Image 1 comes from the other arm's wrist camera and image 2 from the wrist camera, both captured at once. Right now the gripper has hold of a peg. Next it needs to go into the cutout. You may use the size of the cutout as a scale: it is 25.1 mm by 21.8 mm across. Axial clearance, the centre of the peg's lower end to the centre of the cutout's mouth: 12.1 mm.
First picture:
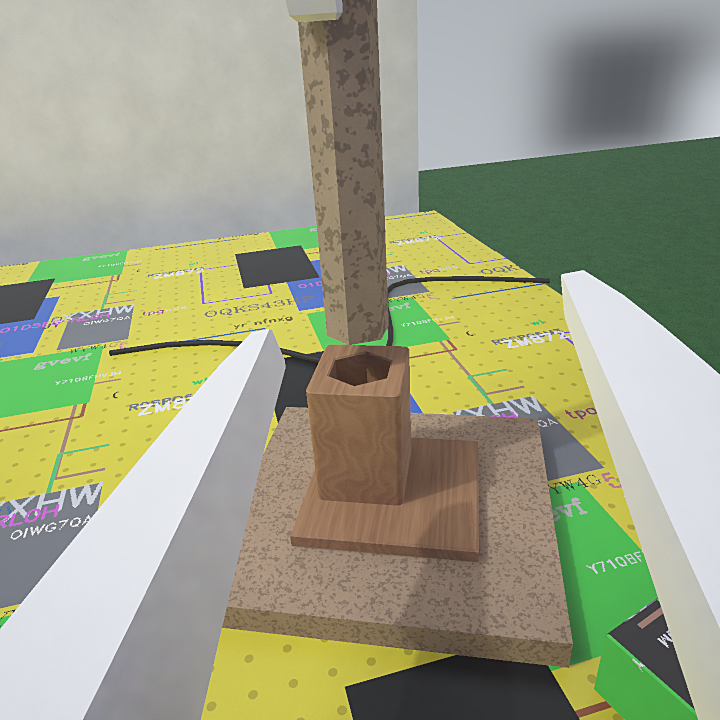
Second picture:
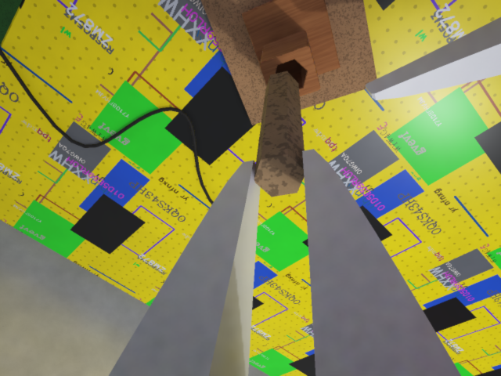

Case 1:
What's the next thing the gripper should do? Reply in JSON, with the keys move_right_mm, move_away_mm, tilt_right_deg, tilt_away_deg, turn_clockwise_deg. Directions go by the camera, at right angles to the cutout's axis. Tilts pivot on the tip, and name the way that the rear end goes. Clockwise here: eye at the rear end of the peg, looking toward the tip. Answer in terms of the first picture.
{"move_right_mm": 0.0, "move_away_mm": -7.1, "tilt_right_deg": 0, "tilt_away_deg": 0, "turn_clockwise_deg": -6}
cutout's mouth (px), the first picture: (360, 367)
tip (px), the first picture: (358, 330)
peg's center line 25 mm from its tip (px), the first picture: (354, 267)
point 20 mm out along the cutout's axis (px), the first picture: (357, 319)
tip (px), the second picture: (281, 87)
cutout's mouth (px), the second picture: (290, 76)
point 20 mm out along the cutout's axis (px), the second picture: (290, 86)
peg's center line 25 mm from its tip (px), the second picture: (281, 100)
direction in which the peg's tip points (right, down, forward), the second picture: [0.08, -0.59, 0.80]
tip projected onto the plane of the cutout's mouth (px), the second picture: (281, 81)
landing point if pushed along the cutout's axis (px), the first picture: (359, 358)
